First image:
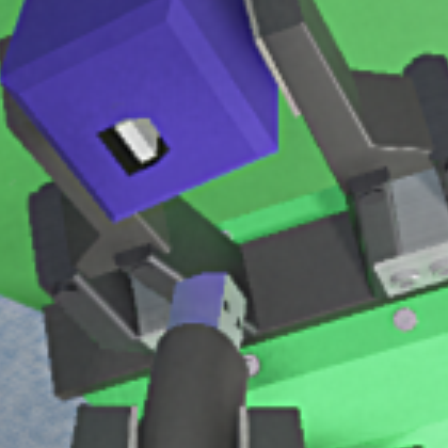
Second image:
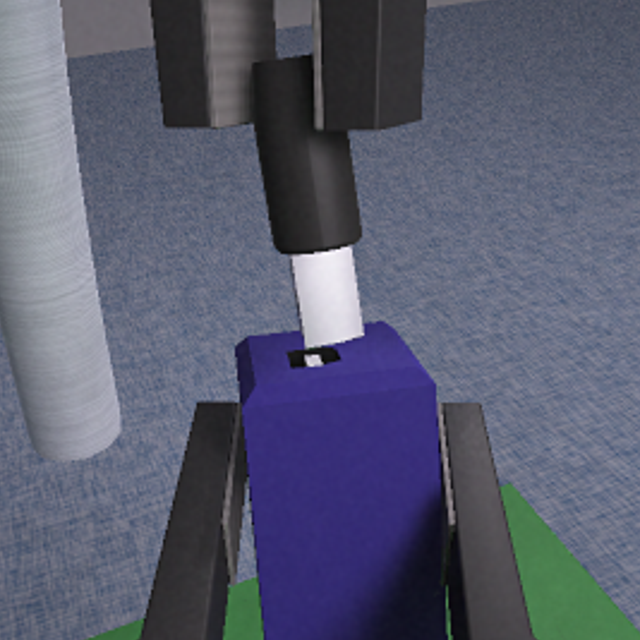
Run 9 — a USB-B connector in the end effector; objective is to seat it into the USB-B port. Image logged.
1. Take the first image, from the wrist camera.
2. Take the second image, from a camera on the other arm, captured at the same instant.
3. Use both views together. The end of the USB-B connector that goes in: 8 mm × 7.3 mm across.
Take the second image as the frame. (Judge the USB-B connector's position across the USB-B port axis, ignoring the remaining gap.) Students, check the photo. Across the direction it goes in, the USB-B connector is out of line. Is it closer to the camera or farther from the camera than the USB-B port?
Closer

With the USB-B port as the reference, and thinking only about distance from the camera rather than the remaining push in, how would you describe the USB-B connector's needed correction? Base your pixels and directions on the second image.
Further from the camera

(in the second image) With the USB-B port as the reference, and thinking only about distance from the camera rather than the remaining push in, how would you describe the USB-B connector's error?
Closer to the camera than the target

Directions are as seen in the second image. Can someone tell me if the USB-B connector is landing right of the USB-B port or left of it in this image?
It's landing right of it.

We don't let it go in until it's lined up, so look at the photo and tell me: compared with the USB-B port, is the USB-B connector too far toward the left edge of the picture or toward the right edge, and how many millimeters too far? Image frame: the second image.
Toward the right edge, 2.7 mm

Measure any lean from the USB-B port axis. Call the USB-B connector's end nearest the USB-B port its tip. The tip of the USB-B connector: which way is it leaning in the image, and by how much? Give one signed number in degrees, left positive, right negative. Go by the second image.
-4°

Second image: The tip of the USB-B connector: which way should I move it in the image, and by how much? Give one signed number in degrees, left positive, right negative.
4°

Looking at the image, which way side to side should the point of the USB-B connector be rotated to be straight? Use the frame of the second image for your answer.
Left
